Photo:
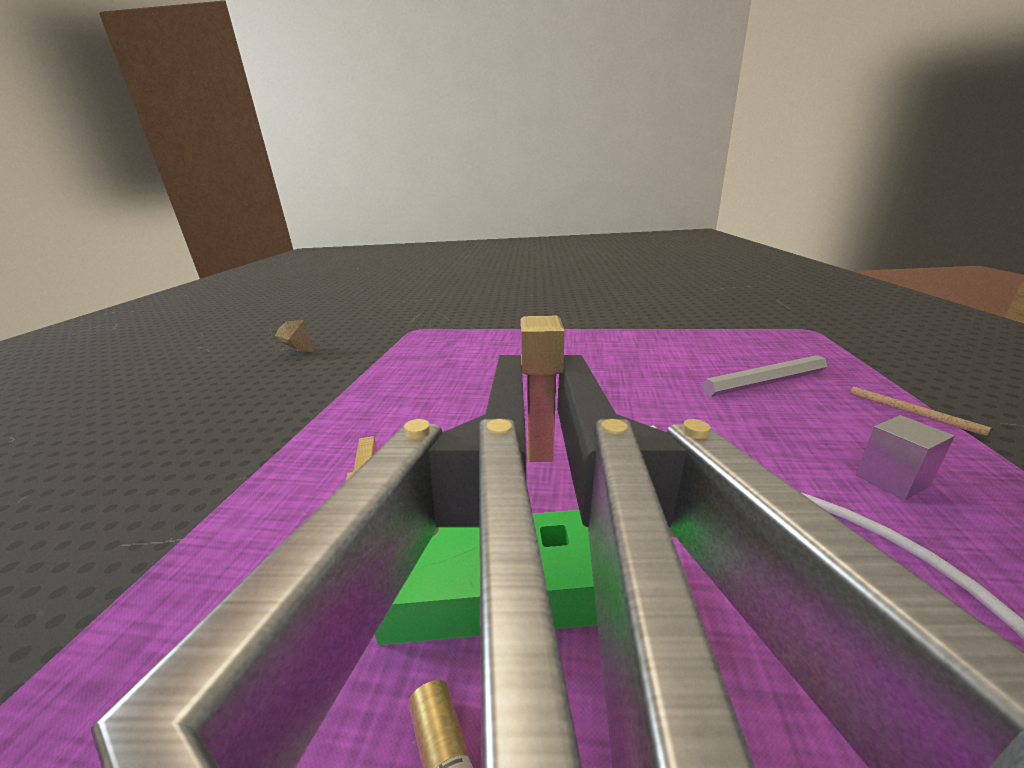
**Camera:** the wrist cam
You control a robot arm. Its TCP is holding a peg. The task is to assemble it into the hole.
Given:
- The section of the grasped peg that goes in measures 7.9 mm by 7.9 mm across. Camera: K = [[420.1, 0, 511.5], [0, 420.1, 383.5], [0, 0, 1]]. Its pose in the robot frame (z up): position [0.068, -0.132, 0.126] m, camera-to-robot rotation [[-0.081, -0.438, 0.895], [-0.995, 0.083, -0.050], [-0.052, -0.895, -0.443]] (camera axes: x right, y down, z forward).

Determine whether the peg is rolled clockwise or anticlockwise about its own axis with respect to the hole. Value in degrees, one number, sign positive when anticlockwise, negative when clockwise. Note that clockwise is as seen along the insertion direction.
-3
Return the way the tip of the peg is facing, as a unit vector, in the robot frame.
[0.00, 0.03, -1.00]
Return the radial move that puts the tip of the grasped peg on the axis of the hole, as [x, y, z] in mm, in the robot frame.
[-4.4, -3.4, 0.0]
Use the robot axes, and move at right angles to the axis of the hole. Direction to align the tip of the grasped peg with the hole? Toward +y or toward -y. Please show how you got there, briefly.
Move to the right ≈ 4.0 mm, along [-0.14, -0.99, 0.00]
Move further from the camera ≈ -3.8 mm, along [0.99, -0.14, 0.00]
y: 4.0 × -0.99 + -3.8 × -0.14 = -3.4 mm
Final answer: -y
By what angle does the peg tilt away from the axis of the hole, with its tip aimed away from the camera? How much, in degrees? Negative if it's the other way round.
0
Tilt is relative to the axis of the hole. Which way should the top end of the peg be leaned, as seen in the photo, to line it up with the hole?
Left
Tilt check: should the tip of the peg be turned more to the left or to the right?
right
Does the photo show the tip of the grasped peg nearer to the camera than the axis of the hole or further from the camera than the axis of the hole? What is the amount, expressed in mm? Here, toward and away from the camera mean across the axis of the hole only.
3.8 mm further
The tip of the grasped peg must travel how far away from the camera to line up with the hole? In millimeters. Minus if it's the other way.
-3.8
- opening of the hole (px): [554, 535]
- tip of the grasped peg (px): [540, 454]
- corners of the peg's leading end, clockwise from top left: [527, 447], [551, 446], [554, 461], [528, 462]
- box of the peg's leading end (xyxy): [527, 446, 554, 462]
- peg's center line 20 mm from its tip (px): [540, 397]
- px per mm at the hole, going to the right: 3.0
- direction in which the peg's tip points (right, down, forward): [0.02, 0.90, 0.44]
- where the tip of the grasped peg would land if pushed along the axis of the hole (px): [542, 526]
